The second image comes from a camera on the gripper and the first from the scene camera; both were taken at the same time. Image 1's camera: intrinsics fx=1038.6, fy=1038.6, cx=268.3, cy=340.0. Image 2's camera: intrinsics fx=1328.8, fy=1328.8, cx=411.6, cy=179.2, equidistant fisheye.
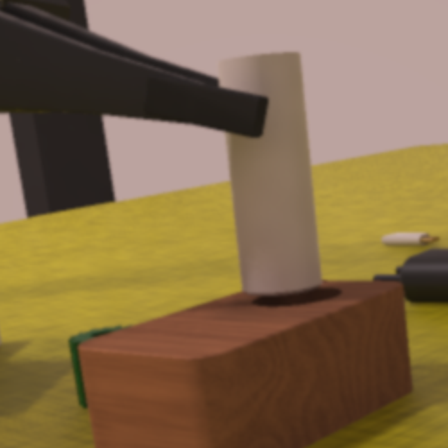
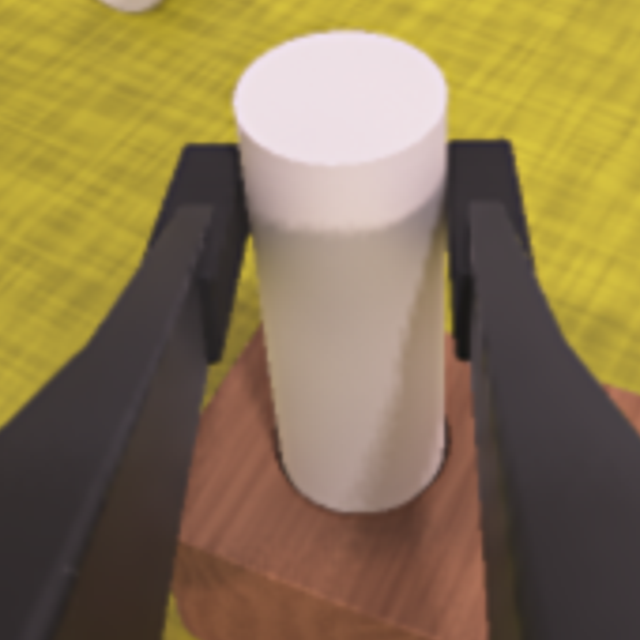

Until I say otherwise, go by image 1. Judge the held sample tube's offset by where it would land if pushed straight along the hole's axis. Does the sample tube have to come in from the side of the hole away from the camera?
Yes
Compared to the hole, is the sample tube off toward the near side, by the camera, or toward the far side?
Toward the far side, 1.0 mm.
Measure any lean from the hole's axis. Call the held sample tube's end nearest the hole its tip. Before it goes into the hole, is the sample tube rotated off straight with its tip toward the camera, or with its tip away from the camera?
It's rotated with its tip toward the camera.
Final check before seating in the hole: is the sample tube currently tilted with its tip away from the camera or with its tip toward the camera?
It is tilted with its tip 2° toward the camera.
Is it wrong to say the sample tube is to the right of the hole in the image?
Yes
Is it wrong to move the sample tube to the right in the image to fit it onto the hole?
No
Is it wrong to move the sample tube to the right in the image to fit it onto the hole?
No
